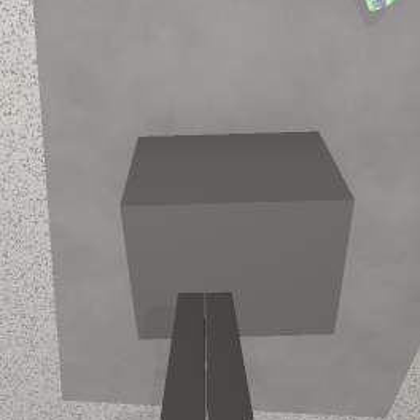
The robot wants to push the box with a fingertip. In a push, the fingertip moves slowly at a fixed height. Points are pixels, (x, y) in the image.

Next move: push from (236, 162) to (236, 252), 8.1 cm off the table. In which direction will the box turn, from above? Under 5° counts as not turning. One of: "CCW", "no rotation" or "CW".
no rotation
